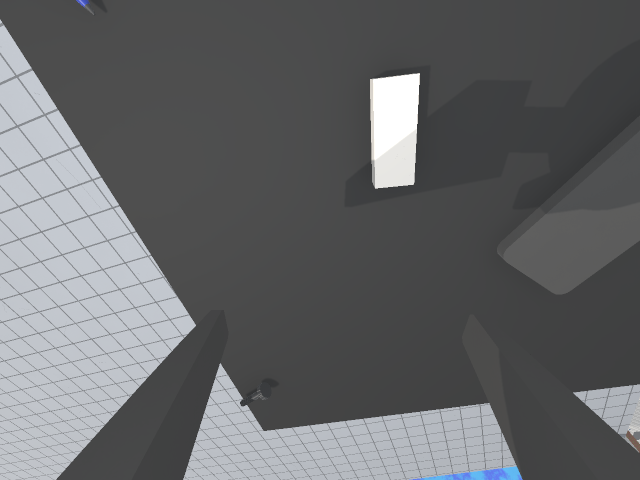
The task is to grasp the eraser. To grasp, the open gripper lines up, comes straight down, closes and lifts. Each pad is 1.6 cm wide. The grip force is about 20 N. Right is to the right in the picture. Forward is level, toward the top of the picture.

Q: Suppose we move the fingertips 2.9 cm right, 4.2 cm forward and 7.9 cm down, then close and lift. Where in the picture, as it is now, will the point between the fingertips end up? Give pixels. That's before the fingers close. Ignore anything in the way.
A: [391, 169]

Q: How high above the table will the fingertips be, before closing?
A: 0.5 cm

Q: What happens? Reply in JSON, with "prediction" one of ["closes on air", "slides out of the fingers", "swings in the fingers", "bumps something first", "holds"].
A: {"prediction": "holds"}

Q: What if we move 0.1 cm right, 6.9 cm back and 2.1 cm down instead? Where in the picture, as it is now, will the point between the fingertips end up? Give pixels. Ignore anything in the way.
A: [340, 381]

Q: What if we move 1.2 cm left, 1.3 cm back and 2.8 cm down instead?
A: [318, 301]

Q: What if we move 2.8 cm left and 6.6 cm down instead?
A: [292, 242]

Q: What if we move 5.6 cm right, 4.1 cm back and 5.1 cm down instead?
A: [426, 312]
